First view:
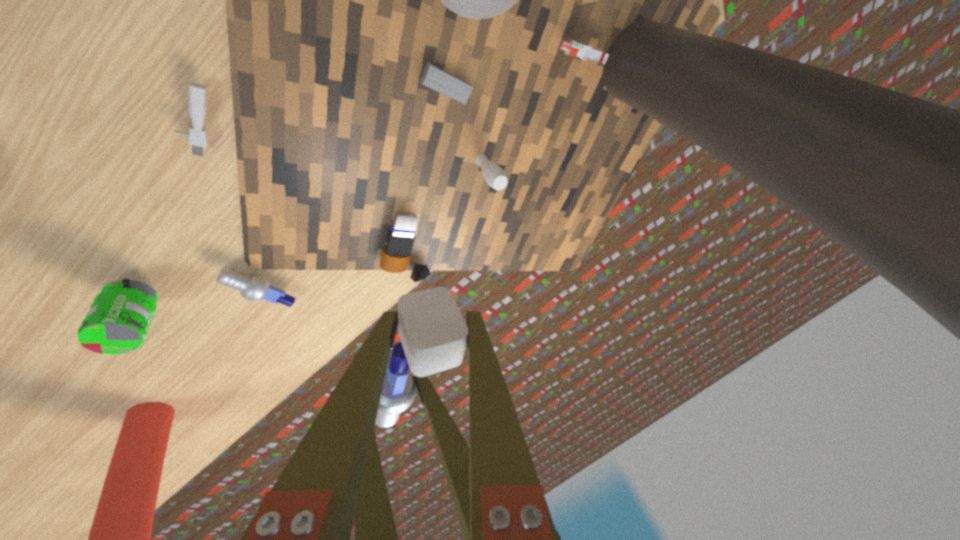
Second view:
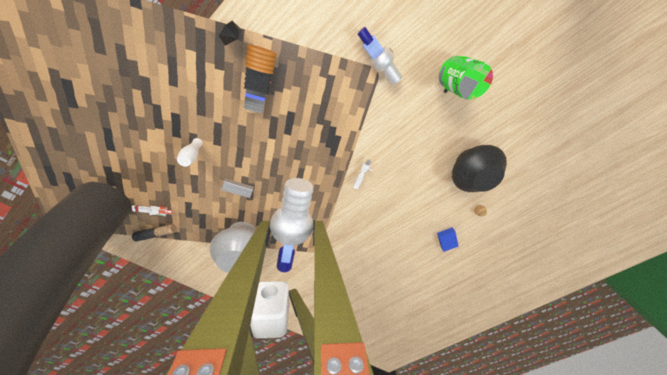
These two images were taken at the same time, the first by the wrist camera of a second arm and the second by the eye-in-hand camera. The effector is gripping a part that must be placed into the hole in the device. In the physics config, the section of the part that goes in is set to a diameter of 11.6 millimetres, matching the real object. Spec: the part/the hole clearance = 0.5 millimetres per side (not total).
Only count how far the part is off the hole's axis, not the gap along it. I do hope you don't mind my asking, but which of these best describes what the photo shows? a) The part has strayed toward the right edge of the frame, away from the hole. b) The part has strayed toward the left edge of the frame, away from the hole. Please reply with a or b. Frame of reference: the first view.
b

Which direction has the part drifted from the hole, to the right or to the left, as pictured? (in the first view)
It has drifted to the left.

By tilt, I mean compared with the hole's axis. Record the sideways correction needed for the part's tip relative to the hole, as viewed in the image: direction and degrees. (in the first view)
Left, 10°

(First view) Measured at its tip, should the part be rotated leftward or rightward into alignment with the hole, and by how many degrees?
Leftward, 10°

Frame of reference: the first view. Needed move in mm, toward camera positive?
5 mm

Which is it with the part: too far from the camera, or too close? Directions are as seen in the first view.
Too far from the camera, 5 mm.

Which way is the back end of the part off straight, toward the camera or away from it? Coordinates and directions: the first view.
Toward the camera, by 3°.
